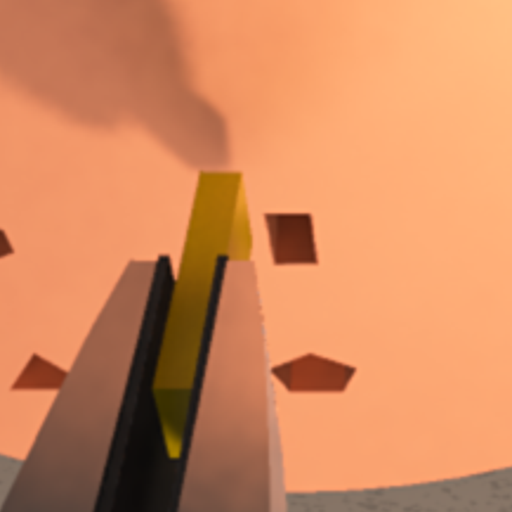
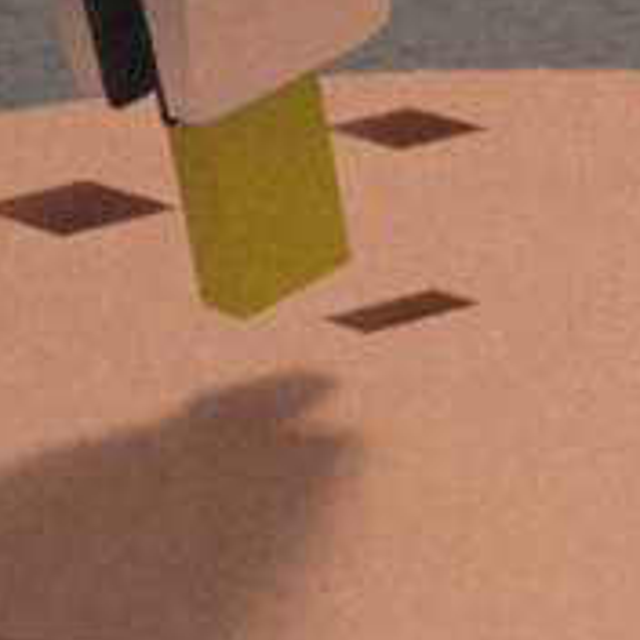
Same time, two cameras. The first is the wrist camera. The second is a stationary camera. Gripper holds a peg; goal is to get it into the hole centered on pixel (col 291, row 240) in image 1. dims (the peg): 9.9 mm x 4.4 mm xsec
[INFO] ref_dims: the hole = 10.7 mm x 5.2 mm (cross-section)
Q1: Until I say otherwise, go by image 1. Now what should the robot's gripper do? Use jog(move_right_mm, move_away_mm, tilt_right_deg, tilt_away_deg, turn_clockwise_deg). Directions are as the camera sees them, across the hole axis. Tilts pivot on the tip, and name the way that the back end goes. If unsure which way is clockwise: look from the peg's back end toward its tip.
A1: jog(7.4, 14.7, 3, 13, 1)
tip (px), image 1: (227, 207)
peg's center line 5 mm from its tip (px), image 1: (220, 239)
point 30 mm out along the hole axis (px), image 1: (279, 473)
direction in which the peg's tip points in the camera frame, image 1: [-0.01, -0.73, 0.69]
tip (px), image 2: (277, 282)
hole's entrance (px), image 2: (400, 309)
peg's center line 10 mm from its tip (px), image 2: (252, 149)
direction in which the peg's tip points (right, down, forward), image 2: [0.17, 0.87, 0.46]
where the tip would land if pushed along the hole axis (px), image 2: (279, 372)
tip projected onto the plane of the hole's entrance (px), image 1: (231, 159)
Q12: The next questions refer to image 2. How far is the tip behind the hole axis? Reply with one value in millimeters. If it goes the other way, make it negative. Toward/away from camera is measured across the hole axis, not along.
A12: -14.2
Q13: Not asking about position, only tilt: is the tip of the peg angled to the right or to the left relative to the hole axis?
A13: right
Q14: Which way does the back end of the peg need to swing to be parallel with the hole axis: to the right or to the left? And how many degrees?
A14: 9 deg right
